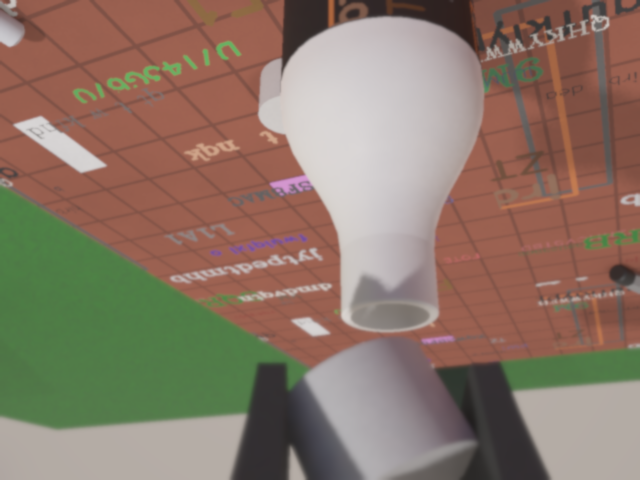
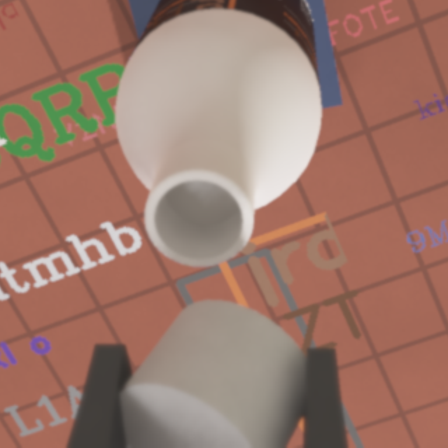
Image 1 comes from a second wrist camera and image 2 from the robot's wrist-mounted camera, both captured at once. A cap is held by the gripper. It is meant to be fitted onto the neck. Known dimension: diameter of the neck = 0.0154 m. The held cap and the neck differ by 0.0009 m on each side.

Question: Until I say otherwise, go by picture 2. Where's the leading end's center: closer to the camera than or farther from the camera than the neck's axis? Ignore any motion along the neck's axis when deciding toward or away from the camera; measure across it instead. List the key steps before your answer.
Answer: Picture 2: leading end at (243, 359), neck at (198, 220)
Picture 1: leading end at (350, 384), neck at (389, 317)
Let g be the gap along the axis, d the offset away from picture 2's camera, and s the offset to the right in picture 2
s ≈ 8.4 mm
In picture 2 it looks 16.8 mm out along the axis: 0.47 g + 0.88 d - 0.06 s = 16.8
In picture 1 it looks 8.6 mm out along the axis: 0.94 g - 0.32 d - 0.07 s = 8.6
Solving: g = 13.9 mm, d = 12.2 mm
Answer: farther

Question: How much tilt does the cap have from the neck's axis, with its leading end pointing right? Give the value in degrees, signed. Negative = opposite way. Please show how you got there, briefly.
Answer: Leading end at (243, 359)
10 mm back along its center line: (206, 416)
If it were straight, that would be at (239, 409)
The difference has a component of 31.5 px left
At about 8.14 px/mm, that's 31.5 / 8.14 = 3.9 mm
Its back end leans asin(3.9 / 10) = 23° that way, so its leading end points right
Answer: 23

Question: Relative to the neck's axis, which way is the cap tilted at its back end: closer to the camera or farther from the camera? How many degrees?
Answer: 16 deg farther

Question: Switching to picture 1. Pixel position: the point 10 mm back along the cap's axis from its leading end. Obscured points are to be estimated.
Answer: (386, 451)

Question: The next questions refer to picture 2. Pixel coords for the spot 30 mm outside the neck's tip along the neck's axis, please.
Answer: (174, 347)

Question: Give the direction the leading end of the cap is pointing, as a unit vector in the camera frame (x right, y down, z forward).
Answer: [0.42, -0.51, 0.75]

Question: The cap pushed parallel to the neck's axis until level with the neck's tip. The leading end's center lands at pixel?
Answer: (247, 301)

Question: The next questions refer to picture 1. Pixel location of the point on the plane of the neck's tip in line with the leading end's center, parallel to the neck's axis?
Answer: (349, 286)
